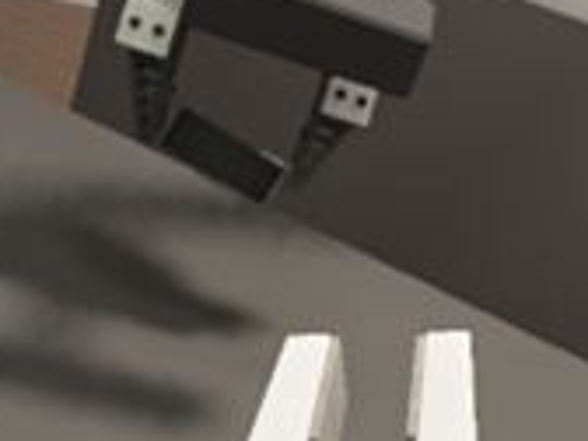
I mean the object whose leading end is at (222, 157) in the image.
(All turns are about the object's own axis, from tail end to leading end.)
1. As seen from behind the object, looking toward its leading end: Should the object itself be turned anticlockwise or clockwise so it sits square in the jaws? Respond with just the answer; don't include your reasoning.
Clockwise
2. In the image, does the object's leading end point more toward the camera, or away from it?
Toward
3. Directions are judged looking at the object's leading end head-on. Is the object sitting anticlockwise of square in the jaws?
No
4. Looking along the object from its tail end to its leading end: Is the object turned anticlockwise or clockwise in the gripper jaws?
Anticlockwise
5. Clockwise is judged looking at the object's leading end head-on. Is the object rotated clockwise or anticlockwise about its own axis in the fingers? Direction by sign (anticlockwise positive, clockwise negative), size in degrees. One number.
-15
